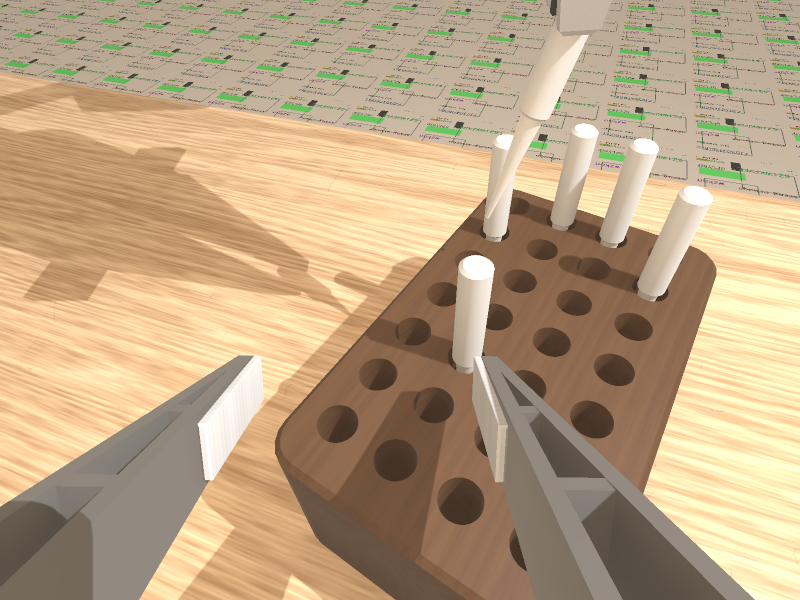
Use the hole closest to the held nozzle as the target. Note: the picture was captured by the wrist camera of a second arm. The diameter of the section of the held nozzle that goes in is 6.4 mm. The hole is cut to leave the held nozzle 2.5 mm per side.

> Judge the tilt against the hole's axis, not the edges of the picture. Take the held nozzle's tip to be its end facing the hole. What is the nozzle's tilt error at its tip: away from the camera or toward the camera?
The tip is off by 3° toward the camera.
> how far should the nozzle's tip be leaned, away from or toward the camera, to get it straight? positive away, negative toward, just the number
+3°
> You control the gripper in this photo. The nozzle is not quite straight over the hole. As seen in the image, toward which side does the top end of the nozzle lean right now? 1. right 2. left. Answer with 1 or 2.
1
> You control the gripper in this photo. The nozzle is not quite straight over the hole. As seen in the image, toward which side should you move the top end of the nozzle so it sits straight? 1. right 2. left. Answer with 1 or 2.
2
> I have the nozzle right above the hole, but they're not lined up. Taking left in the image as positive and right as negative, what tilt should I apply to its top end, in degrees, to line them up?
15°
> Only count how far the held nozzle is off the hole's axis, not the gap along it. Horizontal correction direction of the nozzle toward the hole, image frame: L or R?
L
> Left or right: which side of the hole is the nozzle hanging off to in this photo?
right
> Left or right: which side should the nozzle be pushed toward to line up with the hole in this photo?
left
